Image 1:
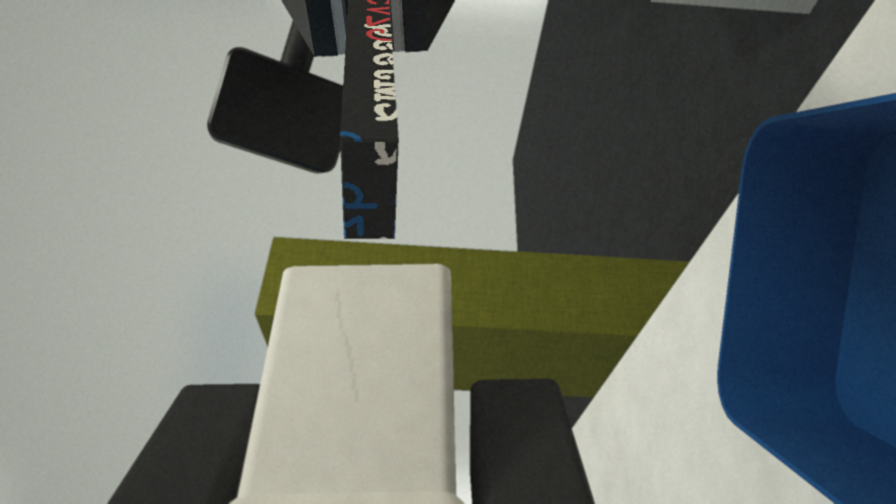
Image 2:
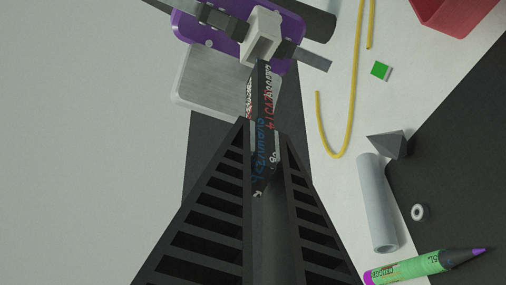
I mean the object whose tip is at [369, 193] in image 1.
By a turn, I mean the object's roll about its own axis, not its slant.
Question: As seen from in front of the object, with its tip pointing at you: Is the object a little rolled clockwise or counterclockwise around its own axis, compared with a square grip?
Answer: Clockwise

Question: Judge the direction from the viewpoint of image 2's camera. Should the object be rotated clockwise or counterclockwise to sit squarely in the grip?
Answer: Clockwise
